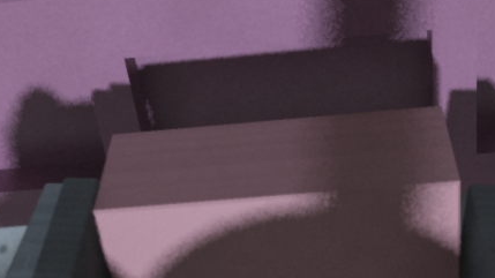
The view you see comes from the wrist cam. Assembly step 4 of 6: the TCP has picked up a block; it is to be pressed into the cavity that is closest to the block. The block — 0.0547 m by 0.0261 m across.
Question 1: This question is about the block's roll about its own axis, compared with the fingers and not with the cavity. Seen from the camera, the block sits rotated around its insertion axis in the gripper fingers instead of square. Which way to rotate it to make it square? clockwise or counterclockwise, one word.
clockwise

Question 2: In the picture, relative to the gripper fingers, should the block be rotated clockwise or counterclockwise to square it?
It should be rotated clockwise.
